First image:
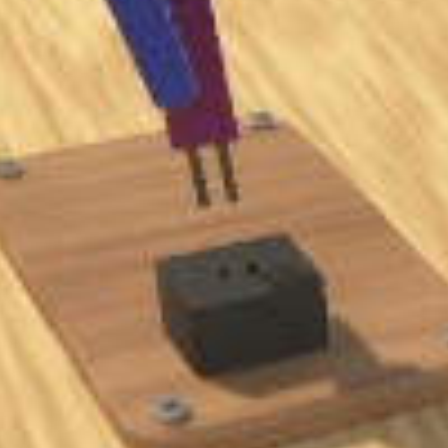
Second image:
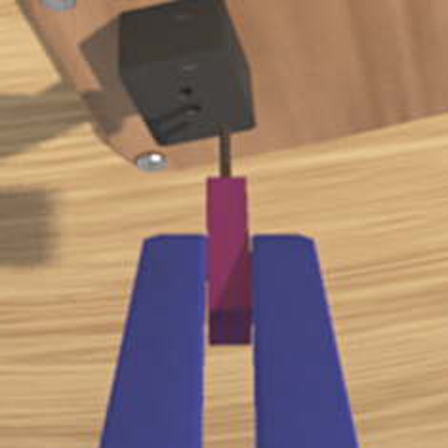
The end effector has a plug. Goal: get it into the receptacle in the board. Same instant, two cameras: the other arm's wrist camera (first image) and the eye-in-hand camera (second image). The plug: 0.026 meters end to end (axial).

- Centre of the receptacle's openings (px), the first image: [238, 270]
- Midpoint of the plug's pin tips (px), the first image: [219, 202]
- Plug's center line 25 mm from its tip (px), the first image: [176, 9]
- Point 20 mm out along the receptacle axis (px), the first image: [222, 117]
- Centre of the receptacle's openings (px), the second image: [189, 101]
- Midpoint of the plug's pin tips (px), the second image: [224, 140]
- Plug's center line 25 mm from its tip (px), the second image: [229, 318]
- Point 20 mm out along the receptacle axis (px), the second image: [196, 237]
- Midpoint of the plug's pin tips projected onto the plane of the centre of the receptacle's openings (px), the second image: [220, 93]
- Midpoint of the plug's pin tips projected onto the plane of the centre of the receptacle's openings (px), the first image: [224, 255]
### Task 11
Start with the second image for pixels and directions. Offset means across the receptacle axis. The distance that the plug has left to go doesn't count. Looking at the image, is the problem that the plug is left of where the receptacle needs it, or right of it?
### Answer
It's right of it.
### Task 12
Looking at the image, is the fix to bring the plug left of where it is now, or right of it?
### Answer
The fix is to bring it left.
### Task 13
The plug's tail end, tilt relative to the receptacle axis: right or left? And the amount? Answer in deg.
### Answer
Left, 2°
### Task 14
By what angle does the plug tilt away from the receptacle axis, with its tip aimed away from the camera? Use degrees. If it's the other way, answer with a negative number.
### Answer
6
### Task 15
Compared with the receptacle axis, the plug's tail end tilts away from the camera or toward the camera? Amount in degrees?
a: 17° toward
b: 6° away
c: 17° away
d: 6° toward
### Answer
d
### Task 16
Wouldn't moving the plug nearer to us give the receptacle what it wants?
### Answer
No
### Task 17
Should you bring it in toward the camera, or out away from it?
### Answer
Out away from it
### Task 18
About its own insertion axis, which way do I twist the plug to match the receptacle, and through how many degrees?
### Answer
Counterclockwise, through 15 degrees.
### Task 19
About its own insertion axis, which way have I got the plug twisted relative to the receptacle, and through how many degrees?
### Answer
Clockwise, through 15 degrees.
